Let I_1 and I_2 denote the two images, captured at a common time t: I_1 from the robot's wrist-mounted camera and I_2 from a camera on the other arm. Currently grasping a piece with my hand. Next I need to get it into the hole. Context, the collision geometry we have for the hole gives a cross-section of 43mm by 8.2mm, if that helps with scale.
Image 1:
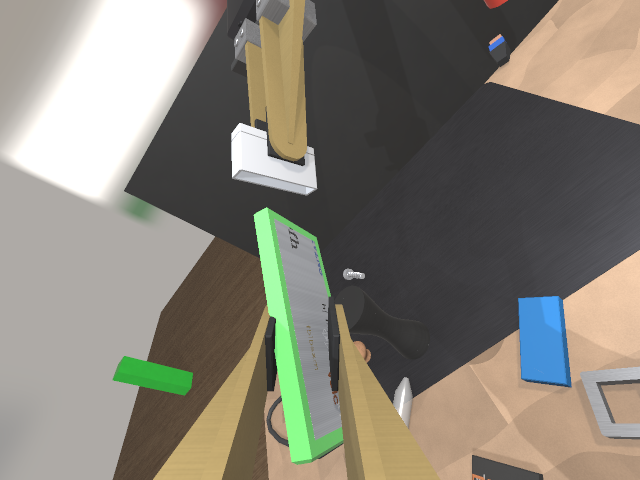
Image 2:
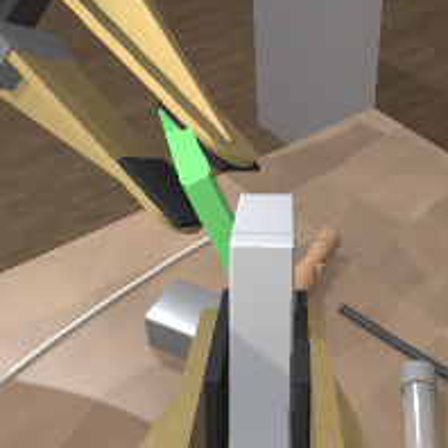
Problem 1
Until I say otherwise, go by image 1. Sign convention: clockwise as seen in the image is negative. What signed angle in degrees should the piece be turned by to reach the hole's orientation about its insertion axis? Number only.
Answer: 25
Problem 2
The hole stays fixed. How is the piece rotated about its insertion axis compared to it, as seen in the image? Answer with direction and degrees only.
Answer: clockwise 25 degrees
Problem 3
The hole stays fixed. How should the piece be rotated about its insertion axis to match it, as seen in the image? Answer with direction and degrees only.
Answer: counterclockwise 25 degrees
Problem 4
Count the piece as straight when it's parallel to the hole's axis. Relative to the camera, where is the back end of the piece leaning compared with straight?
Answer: Toward the camera
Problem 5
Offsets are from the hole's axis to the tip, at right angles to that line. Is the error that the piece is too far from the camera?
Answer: No
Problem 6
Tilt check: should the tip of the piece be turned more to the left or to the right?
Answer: right
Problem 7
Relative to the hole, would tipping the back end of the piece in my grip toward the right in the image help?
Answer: No
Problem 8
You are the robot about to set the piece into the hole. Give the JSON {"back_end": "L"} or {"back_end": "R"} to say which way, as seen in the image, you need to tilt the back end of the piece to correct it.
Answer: {"back_end": "L"}
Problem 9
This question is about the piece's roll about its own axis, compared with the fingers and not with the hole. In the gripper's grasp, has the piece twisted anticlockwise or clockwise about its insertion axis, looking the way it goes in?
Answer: Anticlockwise
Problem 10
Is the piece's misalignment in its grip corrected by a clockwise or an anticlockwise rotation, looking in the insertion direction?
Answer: Clockwise
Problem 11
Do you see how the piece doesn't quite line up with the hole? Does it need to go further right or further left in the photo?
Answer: It needs to go further left.
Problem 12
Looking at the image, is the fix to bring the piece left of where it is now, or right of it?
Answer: The fix is to bring it left.
